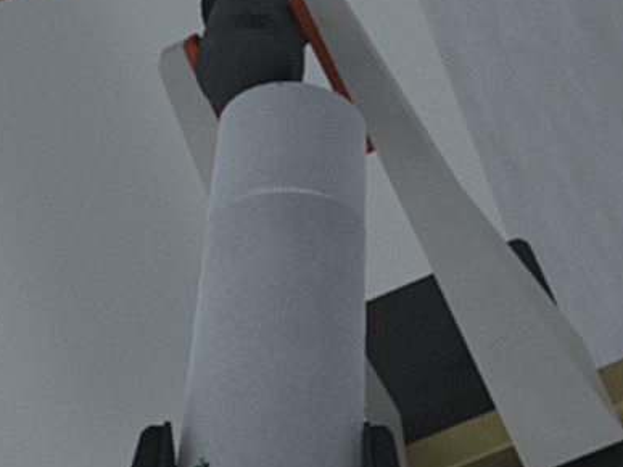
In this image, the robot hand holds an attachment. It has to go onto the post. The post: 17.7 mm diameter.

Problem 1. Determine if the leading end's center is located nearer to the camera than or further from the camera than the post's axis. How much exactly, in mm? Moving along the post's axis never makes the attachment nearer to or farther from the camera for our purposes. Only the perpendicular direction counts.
6 mm further
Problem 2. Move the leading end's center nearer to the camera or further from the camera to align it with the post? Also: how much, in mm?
6 mm nearer
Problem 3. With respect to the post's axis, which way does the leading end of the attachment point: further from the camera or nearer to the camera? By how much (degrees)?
31° nearer
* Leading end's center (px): [293, 129]
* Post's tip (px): [248, 70]
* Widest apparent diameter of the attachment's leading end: 147 px
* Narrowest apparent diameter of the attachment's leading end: 93 px
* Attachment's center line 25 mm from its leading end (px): [283, 268]
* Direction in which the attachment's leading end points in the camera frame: [0.04, -0.74, 0.67]
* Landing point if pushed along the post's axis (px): [293, 114]
